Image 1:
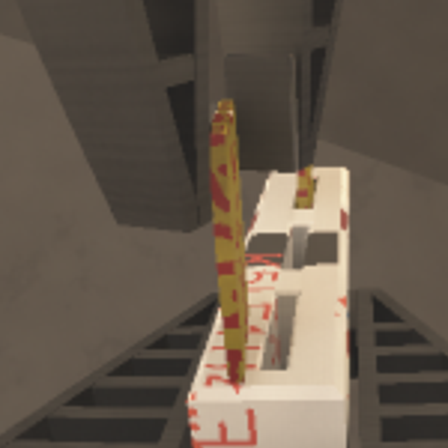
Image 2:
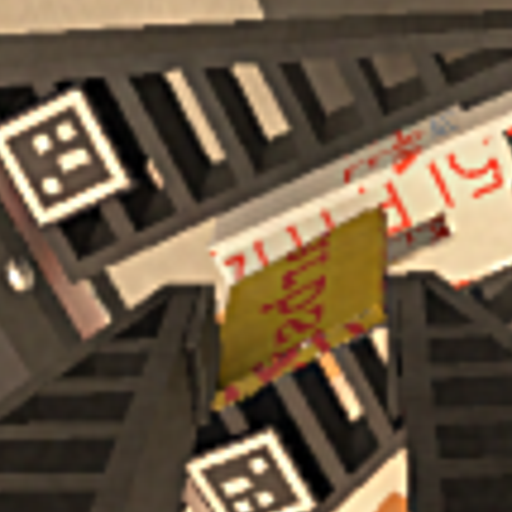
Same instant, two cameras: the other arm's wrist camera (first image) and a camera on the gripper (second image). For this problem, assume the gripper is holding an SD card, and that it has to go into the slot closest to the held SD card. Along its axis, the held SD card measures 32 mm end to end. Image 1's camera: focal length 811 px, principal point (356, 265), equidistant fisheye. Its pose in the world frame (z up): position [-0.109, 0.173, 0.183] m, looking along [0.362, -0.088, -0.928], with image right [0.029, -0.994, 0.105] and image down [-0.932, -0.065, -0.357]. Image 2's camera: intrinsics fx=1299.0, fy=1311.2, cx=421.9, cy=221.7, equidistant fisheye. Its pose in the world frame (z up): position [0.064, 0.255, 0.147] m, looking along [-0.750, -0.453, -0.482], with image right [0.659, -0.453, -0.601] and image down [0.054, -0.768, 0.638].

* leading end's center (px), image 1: (239, 342)
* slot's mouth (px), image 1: (280, 326)
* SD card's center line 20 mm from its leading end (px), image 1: (228, 205)
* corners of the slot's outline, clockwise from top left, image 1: (275, 292), (297, 292), (286, 367), (259, 368)
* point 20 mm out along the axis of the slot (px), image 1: (272, 194)
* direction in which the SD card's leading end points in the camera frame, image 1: [0.02, 0.93, 0.36]
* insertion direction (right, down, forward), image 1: [0.02, 0.93, 0.36]
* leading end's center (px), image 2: (307, 249)
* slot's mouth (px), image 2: (363, 262)
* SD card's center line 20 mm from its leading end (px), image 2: (300, 313)
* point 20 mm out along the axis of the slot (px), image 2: (362, 327)
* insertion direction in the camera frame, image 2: [-0.04, -0.37, 0.93]
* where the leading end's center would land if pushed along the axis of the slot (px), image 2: (307, 248)
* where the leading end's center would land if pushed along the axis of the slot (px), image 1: (240, 345)
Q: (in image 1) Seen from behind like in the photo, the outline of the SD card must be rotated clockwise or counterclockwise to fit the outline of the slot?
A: clockwise
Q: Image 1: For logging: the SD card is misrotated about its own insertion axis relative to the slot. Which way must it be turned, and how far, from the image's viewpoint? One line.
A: clockwise 5 degrees
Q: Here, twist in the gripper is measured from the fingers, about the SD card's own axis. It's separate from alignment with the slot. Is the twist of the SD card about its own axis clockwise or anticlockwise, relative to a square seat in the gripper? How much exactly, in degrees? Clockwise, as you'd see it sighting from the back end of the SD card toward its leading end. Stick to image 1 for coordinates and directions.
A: 27° anticlockwise
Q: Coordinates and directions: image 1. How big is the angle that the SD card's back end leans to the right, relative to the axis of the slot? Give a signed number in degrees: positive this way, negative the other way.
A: 0
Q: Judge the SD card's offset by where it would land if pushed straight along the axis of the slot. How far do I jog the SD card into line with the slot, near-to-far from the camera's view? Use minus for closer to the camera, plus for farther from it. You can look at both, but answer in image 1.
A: +5.3 mm
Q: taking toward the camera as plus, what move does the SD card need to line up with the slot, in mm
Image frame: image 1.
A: -5.3 mm
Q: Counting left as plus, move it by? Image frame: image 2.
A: -7.8 mm
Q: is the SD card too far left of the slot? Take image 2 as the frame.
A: yes
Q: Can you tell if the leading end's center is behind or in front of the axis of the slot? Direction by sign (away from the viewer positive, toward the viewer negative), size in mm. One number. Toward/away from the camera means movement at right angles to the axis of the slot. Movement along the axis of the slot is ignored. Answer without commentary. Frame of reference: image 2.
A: -1.6
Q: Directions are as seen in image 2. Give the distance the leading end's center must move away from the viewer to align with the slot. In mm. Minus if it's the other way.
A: 1.6
